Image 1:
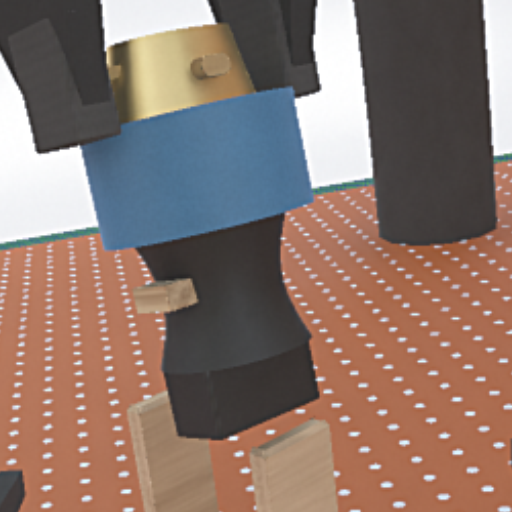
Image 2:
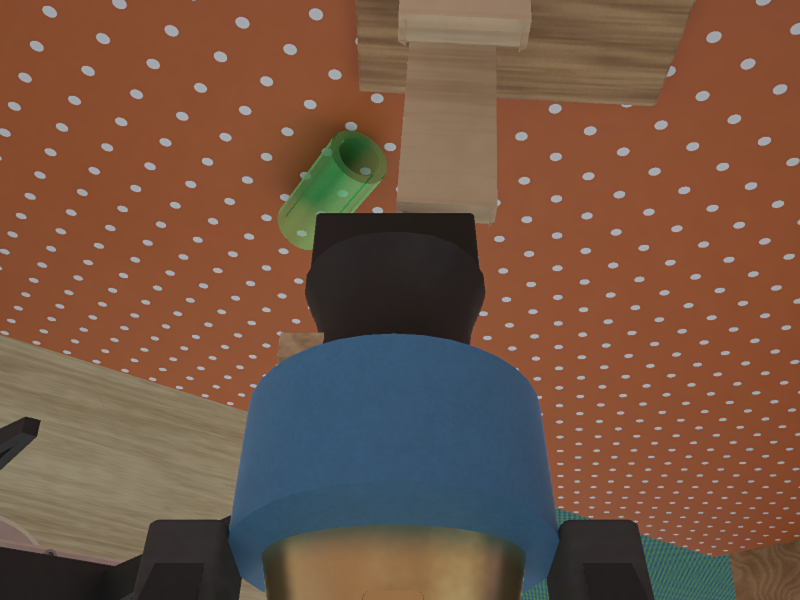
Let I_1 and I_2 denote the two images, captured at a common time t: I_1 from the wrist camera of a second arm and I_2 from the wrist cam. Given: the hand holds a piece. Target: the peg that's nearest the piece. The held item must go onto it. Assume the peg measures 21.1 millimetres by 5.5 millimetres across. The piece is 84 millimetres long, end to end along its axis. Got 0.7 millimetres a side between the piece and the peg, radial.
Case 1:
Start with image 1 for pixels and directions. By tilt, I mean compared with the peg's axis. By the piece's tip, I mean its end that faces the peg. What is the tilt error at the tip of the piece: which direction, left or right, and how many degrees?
Right, 5°

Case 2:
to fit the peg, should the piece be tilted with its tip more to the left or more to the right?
left

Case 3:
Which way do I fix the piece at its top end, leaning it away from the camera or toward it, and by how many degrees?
Toward the camera, 10°

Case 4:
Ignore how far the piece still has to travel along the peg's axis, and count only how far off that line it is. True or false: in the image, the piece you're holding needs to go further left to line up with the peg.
False

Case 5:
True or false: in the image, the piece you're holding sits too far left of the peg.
True

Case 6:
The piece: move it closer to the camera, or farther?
Farther

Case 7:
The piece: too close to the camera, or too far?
Too close

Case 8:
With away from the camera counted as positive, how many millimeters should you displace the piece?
5.8 mm
